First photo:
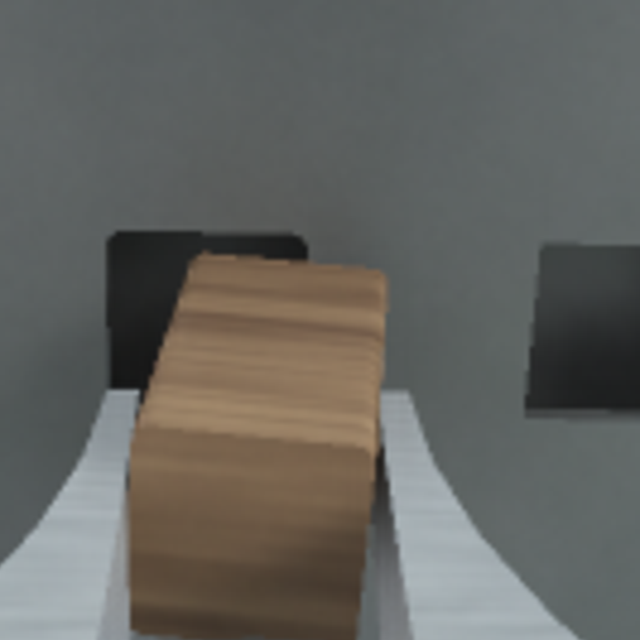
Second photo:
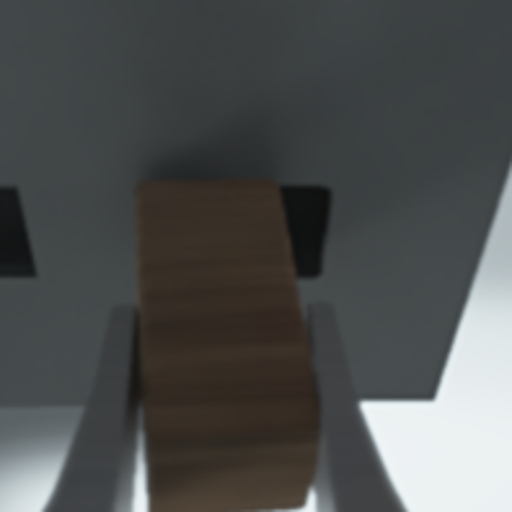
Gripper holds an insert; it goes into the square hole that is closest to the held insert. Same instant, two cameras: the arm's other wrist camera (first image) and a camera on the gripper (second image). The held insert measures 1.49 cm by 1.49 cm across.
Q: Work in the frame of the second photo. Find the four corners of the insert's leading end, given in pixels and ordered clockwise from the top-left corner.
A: (133, 181), (279, 178), (267, 272), (136, 277)
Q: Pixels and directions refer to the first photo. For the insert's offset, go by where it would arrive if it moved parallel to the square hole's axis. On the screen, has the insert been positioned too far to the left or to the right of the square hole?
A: It has been positioned too far to the right.
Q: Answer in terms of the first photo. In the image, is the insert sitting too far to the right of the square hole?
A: Yes
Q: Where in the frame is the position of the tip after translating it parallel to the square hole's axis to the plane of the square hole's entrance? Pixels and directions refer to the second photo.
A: (205, 224)
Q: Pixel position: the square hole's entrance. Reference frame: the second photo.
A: (258, 235)
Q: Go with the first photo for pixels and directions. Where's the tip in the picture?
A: (282, 352)
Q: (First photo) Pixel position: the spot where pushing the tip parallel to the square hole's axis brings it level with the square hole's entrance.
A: (282, 348)
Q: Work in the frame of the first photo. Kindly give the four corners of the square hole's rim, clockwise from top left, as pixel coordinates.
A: (105, 230), (309, 234), (302, 418), (108, 414)
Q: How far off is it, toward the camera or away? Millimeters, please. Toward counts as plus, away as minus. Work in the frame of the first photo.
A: -1.6 mm
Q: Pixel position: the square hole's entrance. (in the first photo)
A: (206, 326)
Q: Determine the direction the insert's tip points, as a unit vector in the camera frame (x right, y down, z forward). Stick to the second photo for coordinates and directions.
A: [-0.13, -0.75, 0.64]
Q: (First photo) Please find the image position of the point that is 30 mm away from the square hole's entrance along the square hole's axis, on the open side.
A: (192, 514)
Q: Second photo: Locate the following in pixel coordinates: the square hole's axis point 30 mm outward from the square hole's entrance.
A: (269, 479)
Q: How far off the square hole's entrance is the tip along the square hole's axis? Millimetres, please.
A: 0.8 mm
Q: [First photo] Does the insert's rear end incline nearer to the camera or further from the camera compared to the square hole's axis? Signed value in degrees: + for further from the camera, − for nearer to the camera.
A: -0.1
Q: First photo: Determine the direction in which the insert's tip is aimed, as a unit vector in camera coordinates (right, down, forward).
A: [0.09, -0.47, 0.88]
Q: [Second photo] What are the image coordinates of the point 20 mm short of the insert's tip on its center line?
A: (221, 383)
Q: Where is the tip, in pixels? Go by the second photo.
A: (205, 229)
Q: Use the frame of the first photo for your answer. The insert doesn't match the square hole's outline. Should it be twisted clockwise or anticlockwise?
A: anticlockwise
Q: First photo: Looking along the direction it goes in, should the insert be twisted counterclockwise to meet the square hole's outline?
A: Yes.
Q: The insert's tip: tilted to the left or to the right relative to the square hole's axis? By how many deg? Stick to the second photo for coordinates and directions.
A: 4.8° left
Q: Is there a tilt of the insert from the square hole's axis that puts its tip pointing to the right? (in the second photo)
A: No
